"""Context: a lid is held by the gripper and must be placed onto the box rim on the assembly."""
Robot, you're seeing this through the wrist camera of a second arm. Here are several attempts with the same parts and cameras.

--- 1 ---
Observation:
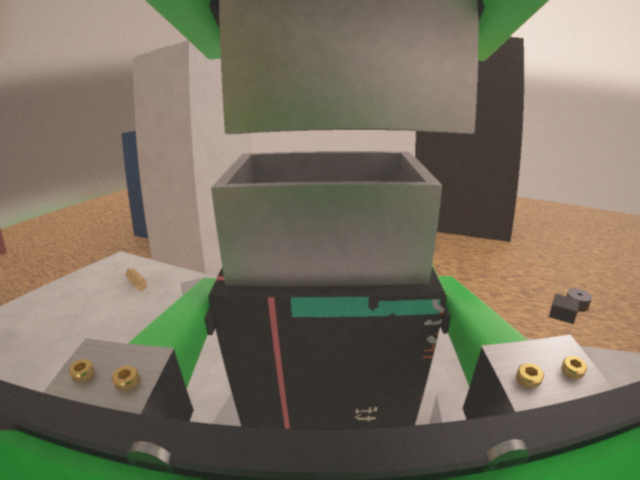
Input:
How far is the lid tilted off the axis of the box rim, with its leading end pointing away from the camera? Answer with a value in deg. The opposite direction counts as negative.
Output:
-2.0

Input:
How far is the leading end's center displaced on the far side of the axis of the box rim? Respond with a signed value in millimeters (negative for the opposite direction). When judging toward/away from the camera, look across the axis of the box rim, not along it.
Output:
+5

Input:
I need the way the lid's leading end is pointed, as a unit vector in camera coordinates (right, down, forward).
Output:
[0.01, 0.91, 0.41]

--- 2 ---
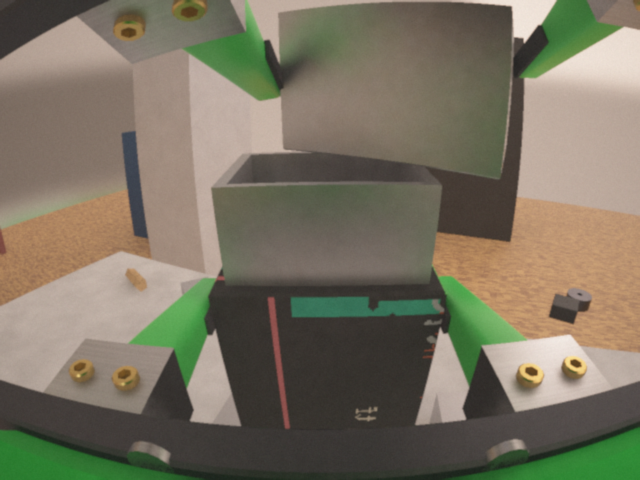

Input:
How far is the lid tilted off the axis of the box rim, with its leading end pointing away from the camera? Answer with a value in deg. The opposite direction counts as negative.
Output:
0.0

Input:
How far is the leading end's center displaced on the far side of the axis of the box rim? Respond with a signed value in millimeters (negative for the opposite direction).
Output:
+10

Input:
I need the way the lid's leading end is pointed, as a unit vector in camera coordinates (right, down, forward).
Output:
[0.02, 0.90, 0.44]

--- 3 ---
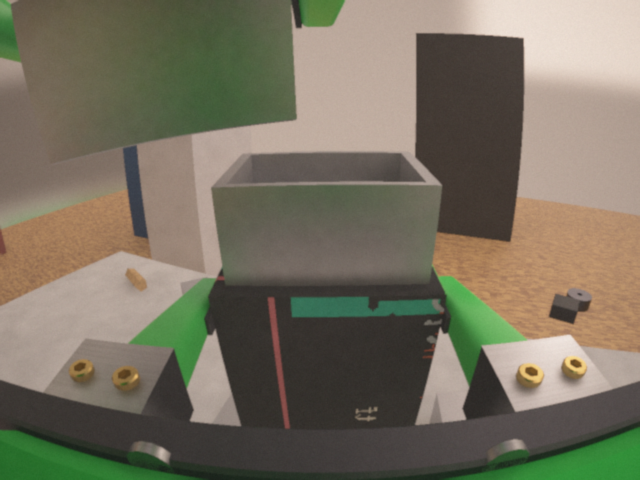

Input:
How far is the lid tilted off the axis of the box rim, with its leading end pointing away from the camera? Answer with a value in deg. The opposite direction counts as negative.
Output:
+10.8

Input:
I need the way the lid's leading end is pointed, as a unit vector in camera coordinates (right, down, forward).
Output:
[0.02, 0.79, 0.61]

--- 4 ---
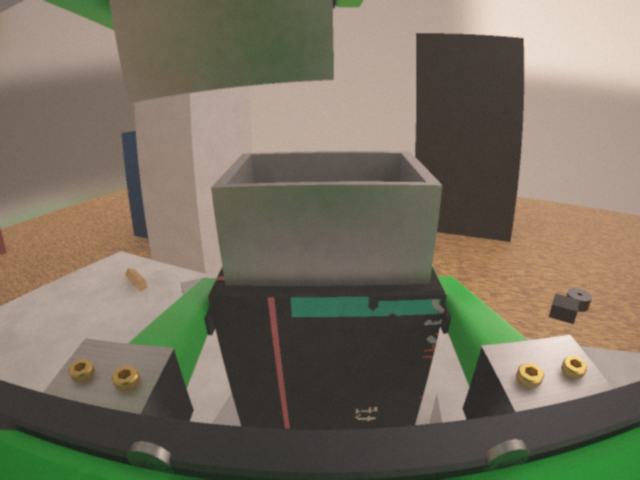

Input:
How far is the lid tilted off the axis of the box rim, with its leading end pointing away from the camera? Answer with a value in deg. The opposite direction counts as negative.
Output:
+12.1

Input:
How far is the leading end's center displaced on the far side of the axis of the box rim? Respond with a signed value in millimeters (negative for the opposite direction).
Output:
+21

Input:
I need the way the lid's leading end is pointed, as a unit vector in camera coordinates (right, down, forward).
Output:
[0.03, 0.78, 0.62]

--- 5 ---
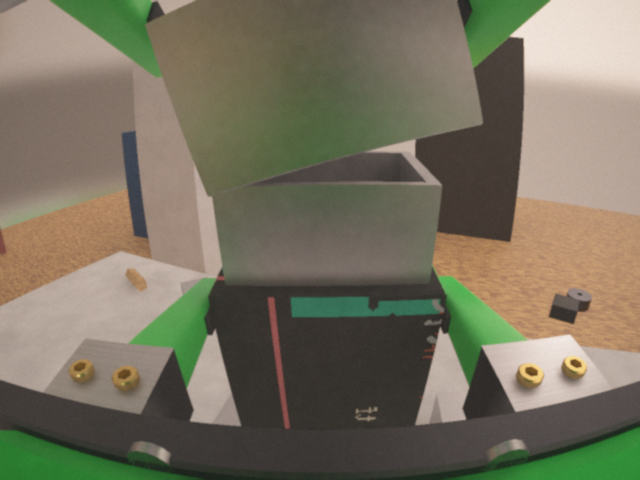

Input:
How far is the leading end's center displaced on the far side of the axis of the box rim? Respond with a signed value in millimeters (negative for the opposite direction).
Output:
-3

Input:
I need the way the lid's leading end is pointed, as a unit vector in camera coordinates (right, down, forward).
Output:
[0.28, 0.86, 0.42]

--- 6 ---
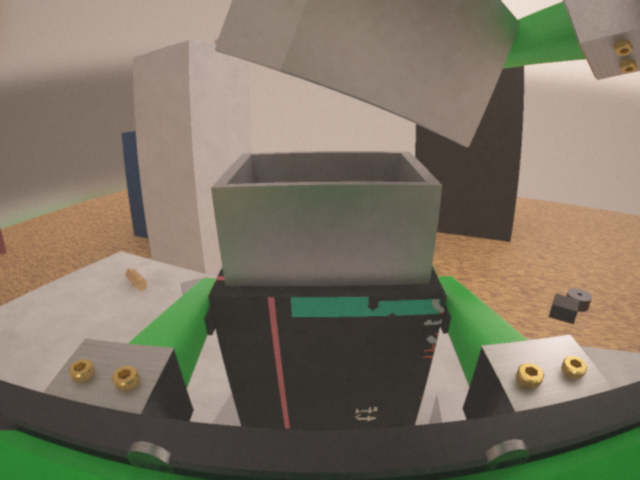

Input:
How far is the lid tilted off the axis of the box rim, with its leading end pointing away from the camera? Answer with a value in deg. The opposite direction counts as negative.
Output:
-2.3

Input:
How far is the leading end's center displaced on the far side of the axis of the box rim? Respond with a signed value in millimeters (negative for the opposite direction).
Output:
-1

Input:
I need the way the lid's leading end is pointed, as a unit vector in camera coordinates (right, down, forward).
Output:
[-0.35, 0.85, 0.39]

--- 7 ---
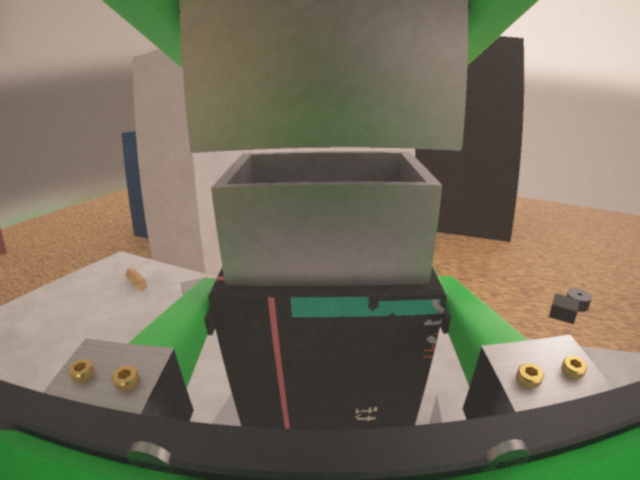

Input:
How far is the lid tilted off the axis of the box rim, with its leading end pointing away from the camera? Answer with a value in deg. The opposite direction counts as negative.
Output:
0.0

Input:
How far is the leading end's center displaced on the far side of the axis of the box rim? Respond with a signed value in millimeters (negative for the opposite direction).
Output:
0

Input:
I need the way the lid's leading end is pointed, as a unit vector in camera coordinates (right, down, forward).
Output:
[0.02, 0.90, 0.44]

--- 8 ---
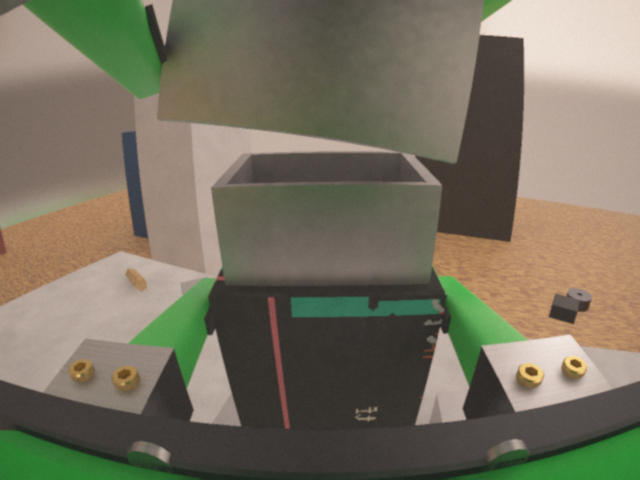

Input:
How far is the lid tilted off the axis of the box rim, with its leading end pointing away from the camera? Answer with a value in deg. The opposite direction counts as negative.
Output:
-5.6

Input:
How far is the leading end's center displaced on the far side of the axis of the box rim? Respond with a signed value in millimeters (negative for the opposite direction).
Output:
-6

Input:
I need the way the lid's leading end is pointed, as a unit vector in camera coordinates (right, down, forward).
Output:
[-0.15, 0.93, 0.35]
